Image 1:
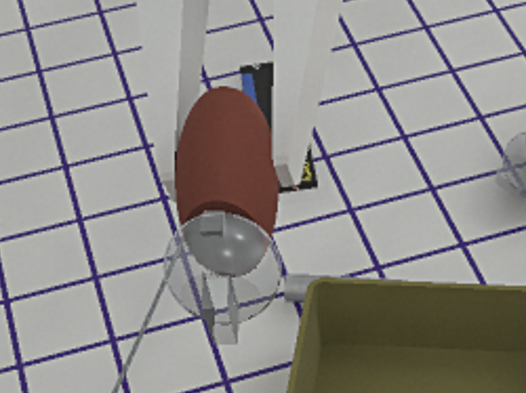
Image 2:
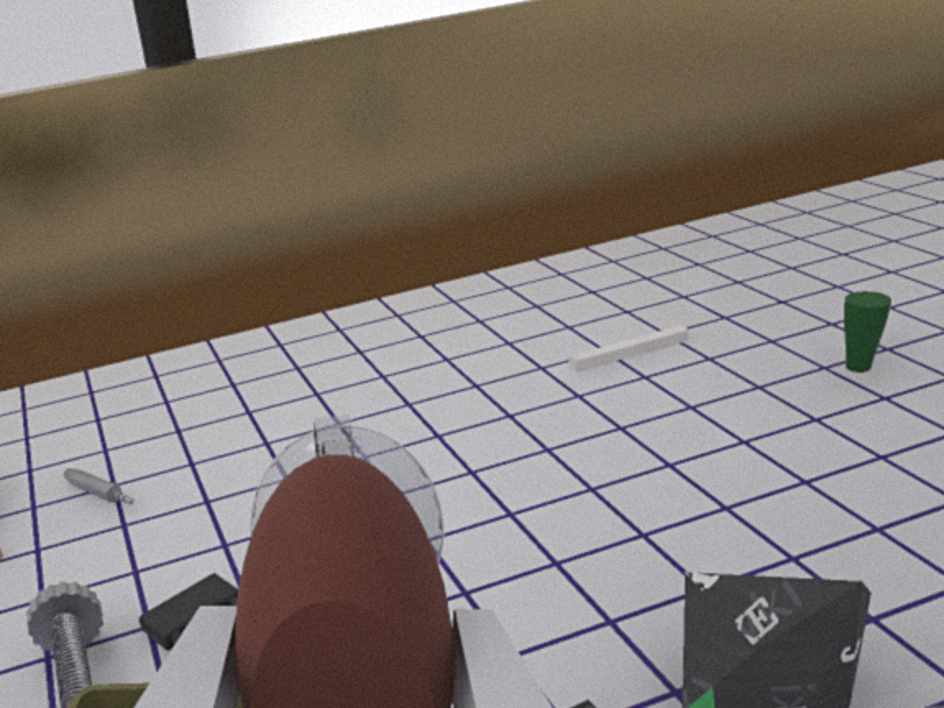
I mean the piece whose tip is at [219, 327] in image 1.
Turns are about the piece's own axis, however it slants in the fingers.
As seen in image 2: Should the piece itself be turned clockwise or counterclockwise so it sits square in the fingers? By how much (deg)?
Clockwise, 8°

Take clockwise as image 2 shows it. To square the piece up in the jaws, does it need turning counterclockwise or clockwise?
Clockwise

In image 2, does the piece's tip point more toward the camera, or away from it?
Away
